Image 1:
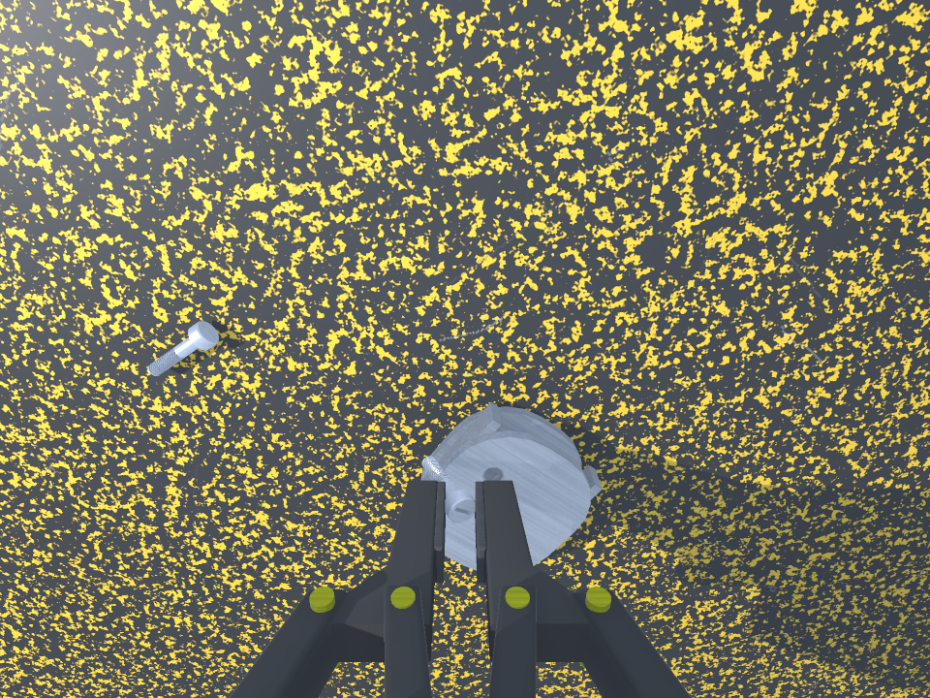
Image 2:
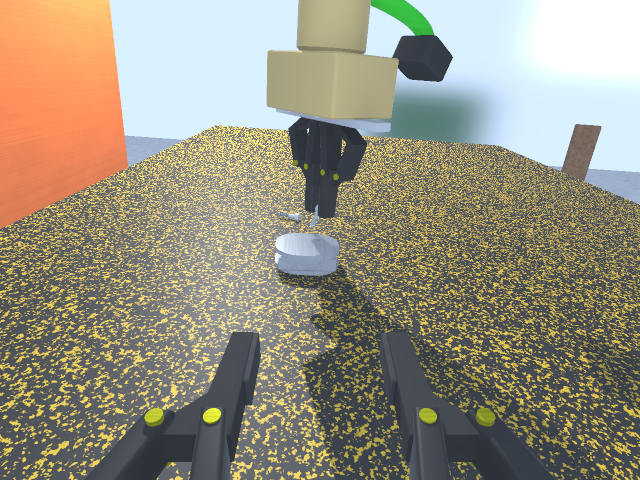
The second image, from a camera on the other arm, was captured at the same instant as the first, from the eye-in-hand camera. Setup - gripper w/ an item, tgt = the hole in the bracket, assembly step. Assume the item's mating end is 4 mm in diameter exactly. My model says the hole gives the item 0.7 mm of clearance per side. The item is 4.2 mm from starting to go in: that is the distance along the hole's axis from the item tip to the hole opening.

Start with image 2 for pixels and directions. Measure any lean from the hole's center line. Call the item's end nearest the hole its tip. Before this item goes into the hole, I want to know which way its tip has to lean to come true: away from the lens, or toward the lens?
Toward the lens
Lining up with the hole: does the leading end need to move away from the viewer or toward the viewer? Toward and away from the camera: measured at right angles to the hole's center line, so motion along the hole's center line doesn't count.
Toward
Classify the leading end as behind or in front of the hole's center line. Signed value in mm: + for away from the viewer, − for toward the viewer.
19.3
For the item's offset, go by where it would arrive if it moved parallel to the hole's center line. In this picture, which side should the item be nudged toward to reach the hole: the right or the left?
It should be nudged toward the right.
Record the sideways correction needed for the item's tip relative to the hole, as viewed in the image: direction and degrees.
Right, 16°
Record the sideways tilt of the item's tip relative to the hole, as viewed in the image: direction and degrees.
Left, 16°
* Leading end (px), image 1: (428, 461)
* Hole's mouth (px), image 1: (493, 476)
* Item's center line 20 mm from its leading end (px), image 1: (460, 507)
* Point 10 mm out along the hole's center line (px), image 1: (495, 500)
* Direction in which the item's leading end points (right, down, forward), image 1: [-0.44, -0.40, 0.80]
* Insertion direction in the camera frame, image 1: [0.00, -0.44, 0.90]
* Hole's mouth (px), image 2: (317, 239)
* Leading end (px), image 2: (312, 225)
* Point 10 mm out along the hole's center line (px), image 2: (318, 227)
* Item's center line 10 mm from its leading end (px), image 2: (315, 217)
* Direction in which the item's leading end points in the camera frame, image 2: [-0.34, 0.68, 0.65]
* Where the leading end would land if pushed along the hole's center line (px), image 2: (311, 230)
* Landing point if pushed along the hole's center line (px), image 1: (429, 452)
